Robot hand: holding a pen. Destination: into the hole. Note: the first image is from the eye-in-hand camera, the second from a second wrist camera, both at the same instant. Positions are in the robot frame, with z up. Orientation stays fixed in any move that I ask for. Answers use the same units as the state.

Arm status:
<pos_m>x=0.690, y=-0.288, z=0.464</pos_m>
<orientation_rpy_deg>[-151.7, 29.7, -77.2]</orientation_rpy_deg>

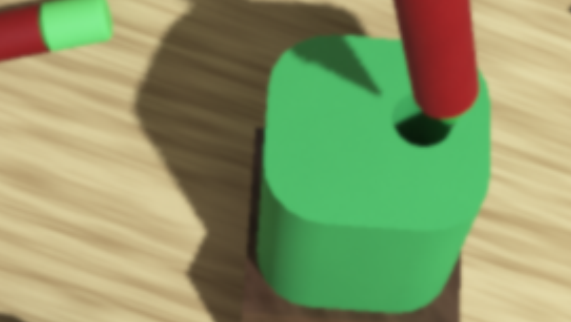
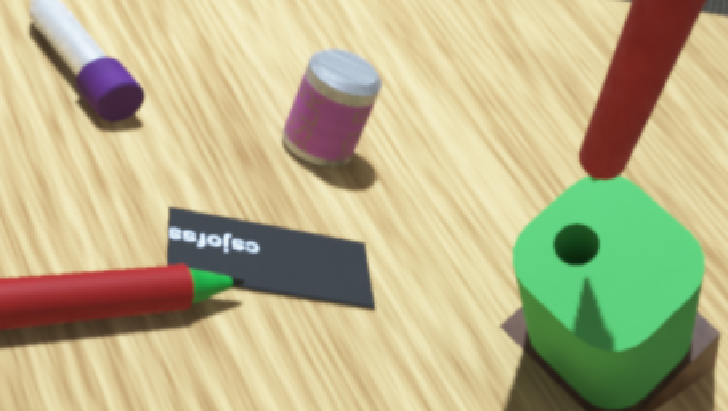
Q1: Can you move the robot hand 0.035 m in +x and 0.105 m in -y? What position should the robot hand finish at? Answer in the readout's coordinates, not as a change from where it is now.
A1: x=0.725, y=-0.393, z=0.464
